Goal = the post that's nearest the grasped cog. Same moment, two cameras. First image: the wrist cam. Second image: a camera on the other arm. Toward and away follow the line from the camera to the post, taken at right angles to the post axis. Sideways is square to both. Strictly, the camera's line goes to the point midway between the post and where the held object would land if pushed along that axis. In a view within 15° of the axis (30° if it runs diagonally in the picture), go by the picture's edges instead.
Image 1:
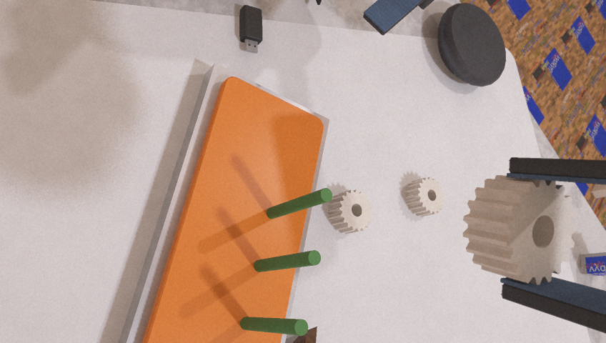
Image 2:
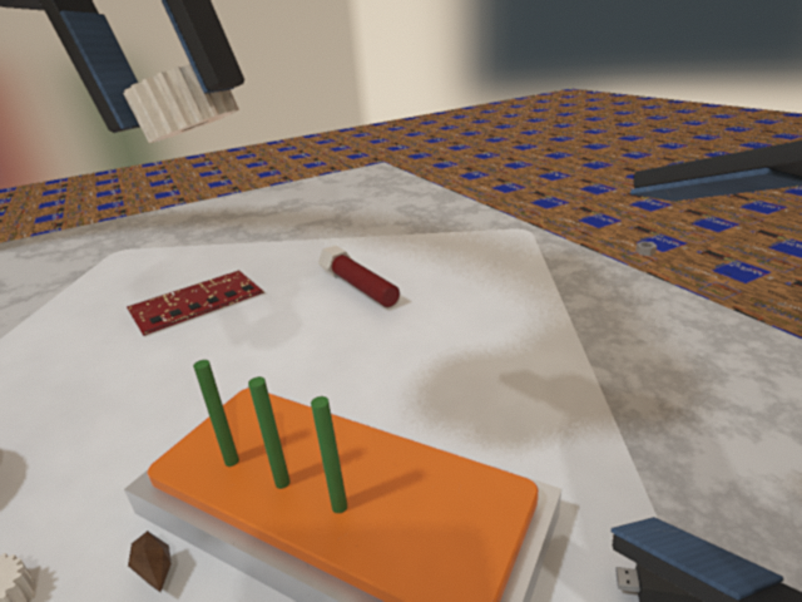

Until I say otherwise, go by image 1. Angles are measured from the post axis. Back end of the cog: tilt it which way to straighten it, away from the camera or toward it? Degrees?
Away from the camera, 5.2°
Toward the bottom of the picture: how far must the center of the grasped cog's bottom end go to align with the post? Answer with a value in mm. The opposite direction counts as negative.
1.8
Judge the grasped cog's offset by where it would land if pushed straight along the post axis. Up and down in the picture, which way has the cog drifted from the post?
Up
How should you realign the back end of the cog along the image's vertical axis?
Tilt it up
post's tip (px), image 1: x=314, y=257
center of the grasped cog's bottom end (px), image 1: x=498, y=223
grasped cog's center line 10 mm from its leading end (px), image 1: x=531, y=229
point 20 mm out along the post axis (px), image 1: x=343, y=253
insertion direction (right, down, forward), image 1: [-0.52, 0.23, 0.82]
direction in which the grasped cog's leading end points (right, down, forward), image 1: [-0.47, -0.05, 0.88]
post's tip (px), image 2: x=256, y=381
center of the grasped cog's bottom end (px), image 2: x=195, y=126
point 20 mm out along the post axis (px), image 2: x=244, y=334
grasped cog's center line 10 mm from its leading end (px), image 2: x=177, y=89
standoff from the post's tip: 88.3 mm
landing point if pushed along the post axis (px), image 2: x=260, y=383
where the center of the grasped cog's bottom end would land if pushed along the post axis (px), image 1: x=315, y=253
